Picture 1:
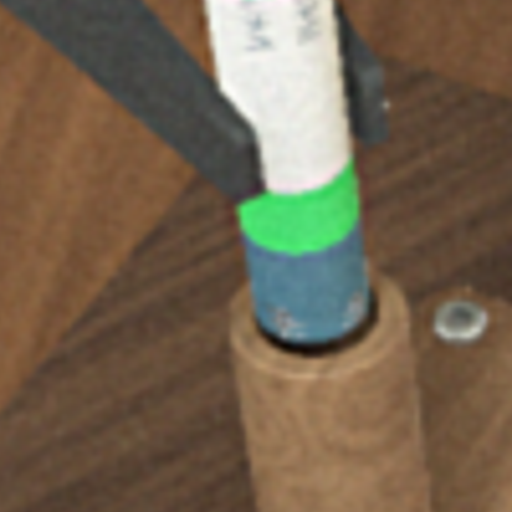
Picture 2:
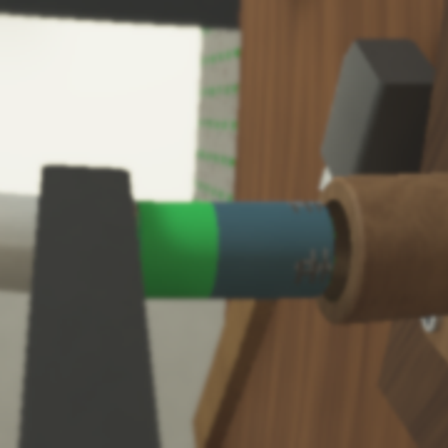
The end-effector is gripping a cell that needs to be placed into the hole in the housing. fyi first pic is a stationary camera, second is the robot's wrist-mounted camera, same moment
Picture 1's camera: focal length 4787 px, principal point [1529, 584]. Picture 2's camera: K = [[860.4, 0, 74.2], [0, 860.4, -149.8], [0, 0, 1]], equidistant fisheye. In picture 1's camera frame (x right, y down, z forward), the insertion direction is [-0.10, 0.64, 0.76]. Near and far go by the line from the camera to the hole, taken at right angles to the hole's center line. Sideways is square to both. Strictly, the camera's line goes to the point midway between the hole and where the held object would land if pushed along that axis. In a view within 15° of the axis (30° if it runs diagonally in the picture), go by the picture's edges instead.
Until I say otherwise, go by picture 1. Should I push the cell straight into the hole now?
Yes. It's lined up and straight, so guide it straight in.
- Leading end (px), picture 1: [312, 302]
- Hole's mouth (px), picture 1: [317, 312]
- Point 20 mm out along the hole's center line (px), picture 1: [295, 160]
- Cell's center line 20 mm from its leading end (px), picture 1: [290, 150]
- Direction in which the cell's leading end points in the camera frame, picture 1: [-0.10, 0.64, 0.76]
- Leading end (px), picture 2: [319, 249]
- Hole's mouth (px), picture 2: [332, 250]
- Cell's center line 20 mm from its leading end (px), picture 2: [131, 249]
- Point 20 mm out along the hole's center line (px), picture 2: [146, 251]
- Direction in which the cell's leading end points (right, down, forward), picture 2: [1.00, 0.08, 0.03]
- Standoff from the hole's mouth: 2 mm
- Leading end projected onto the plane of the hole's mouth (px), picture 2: [333, 249]
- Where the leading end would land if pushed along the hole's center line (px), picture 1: [314, 314]
